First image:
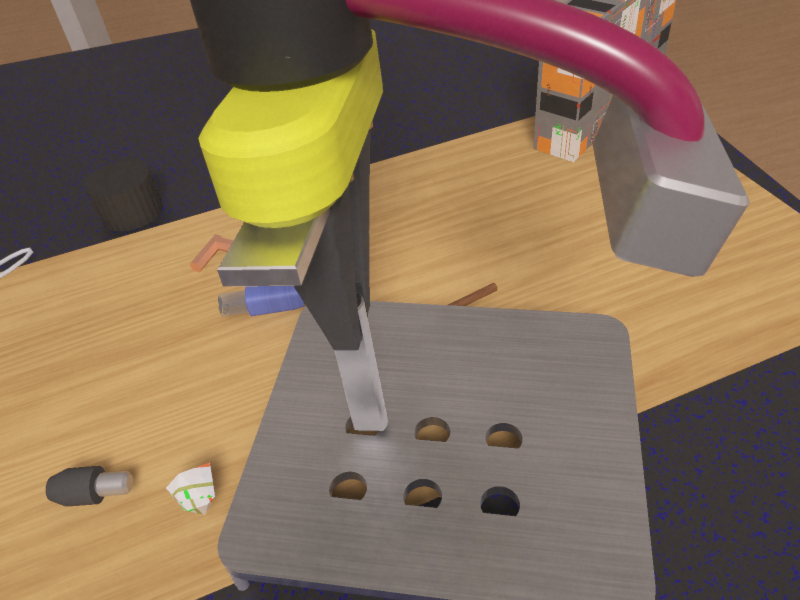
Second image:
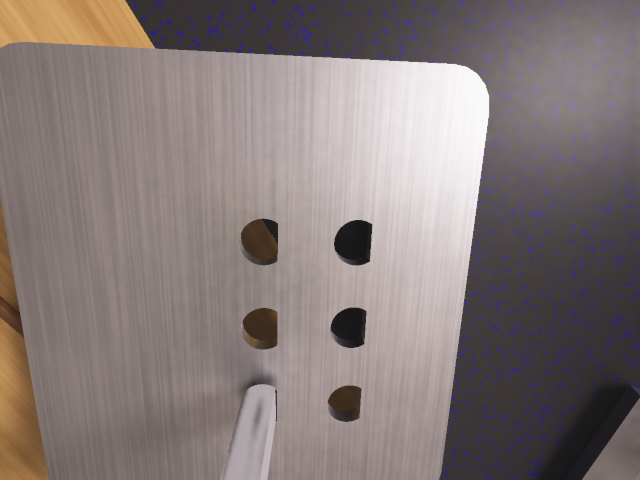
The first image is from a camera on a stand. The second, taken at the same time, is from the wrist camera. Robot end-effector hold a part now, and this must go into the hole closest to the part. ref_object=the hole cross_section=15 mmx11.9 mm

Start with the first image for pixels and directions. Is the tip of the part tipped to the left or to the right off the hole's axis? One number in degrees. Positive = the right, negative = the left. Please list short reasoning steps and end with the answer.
Tip at (370, 423)
30 mm back along its center line: (359, 373)
If it were straight, that would be at (362, 378)
The difference has a component of 1.8 px to the left
At about 2.56 px/mm, that's 1.8 / 2.56 = 0.7 mm
Its tail end leans asin(0.7 / 30) = 1° that way, so its tip points to the right
=> 1
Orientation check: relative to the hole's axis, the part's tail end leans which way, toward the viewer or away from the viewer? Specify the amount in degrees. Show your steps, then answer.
Tip at (370, 423)
30 mm back along its center line: (359, 373)
If it were straight, that would be at (362, 378)
The difference has a component of 6.0 px away from the viewer
At about 1.97 px/mm, that's 6.0 / 1.97 = 3.0 mm
Its tail end leans asin(3.0 / 30) = 6° that way, so its tip points toward the viewer
=> 6° away
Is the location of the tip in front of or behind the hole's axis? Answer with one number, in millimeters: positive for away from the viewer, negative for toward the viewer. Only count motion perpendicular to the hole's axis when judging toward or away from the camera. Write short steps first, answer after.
The first image: tip at (370, 423), hole at (362, 425)
The second image: tip at (263, 400), hole at (264, 406)
Let g be the gap along the axis, d the offset away from the first image's camera, and s the offset to the right in the first image
s ≈ 3.5 mm
In the first image it looks 0.1 mm out along the axis: 0.58 g + 0.81 d - 0.01 s = 0.1
In the second image it looks -0.3 mm across the axis (right is positive): -0.92 d - 0.4 s = -0.3
Solving: g = 1.9 mm, d = -1.2 mm
=> -1.2
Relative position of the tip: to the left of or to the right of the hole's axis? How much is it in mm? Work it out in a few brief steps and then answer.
Tip at (370, 423), hole at (362, 425)
Gap along the axis ≈ 1.9 mm
Pushed straight in, it lands at (371, 426)
Its miss has a component of 8.2 px to the right
Scale that way ≈ 2.37 px/mm
Offset = 8.2 / 2.37 = 3.5 mm
=> 3.5 mm right
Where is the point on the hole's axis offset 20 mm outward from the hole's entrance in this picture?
(357, 397)
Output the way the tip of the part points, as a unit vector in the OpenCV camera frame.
[0.12, 0.77, 0.63]
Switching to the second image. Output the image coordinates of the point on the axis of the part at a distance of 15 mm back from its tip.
(257, 434)
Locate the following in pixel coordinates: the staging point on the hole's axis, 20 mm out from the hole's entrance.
(261, 450)
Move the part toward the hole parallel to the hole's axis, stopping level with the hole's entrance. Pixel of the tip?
(263, 397)
